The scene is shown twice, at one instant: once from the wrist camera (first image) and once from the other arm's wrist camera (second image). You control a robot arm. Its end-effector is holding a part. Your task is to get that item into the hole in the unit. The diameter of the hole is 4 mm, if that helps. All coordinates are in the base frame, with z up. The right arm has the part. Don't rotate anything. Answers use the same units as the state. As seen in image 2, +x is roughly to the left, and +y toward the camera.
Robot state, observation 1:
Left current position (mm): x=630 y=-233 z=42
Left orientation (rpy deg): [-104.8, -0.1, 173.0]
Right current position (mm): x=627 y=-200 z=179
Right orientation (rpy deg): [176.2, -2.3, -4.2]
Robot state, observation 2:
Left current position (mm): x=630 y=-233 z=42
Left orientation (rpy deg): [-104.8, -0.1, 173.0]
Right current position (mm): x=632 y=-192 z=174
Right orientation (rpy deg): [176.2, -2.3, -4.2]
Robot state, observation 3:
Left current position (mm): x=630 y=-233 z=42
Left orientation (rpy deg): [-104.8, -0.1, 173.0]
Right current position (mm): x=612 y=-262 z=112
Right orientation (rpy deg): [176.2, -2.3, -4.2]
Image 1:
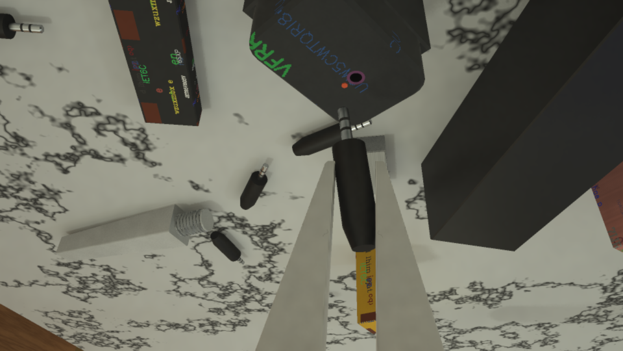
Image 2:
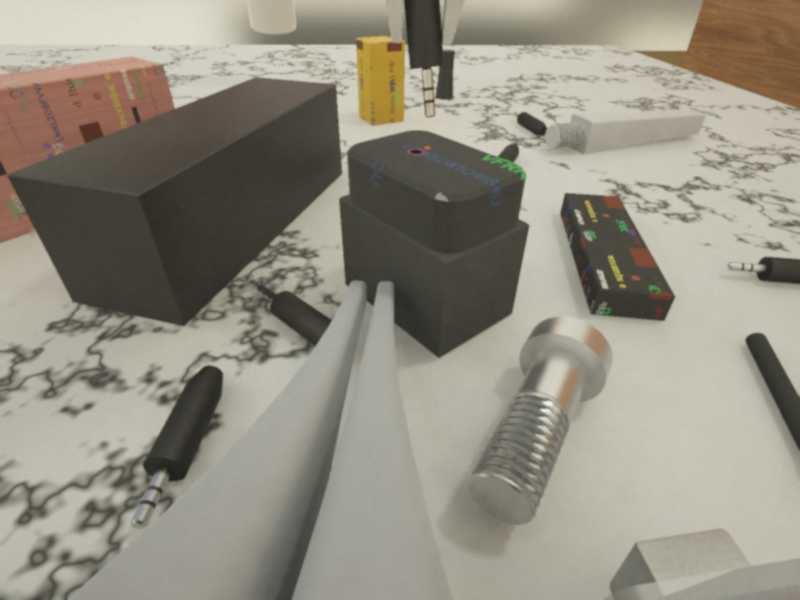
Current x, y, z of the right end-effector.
x=612 y=-262 z=112

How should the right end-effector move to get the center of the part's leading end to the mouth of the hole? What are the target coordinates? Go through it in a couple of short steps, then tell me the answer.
Now at x=612 y=-262 z=112
Move by x=5 y=4 z=-10
x: 612 + 5 = 617
y: -262 + 4 = -258
z: 112 - 10 = 102
=> x=617 y=-258 z=102

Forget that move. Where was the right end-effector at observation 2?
x=632 y=-192 z=174
